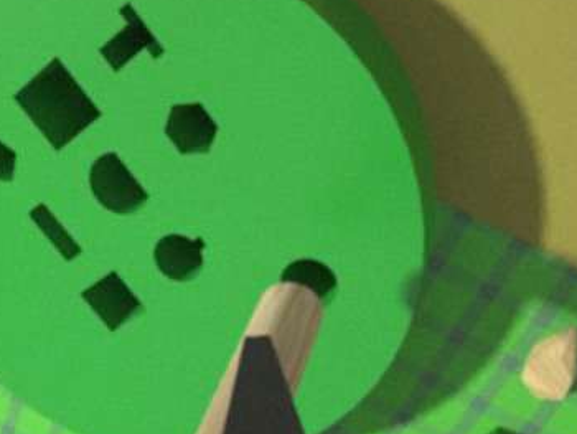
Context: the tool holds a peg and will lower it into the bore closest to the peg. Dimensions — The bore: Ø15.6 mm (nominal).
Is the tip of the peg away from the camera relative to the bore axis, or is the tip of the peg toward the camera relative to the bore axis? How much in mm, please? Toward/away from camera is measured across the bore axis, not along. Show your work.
Leading end at (293, 306), bore at (308, 285)
Gap along the axis ≈ 28.0 mm
Pushed straight in, it lands at (318, 255)
Its miss has a component of 30.7 px toward the camera
Scale that way ≈ 3.43 px/mm
Offset = 30.7 / 3.43 = 9.0 mm
So: toward, 9.0 mm
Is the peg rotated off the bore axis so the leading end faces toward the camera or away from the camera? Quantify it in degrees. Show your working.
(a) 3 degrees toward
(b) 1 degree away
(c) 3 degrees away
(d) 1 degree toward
Leading end at (293, 306)
10 mm back along its center line: (283, 329)
If it were straight, that would be at (283, 327)
The difference has a component of 1.7 px away from the camera
At about 3.76 px/mm, that's 1.7 / 3.76 = 0.5 mm
Its back end leans asin(0.5 / 10) = 3° that way, so its leading end points toward the camera
So: a
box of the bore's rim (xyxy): [279, 258, 338, 311]
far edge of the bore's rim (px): (297, 308)
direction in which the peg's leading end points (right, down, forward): [0.29, -0.58, 0.76]
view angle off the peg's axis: 34 degrees
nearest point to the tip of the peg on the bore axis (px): (283, 337)
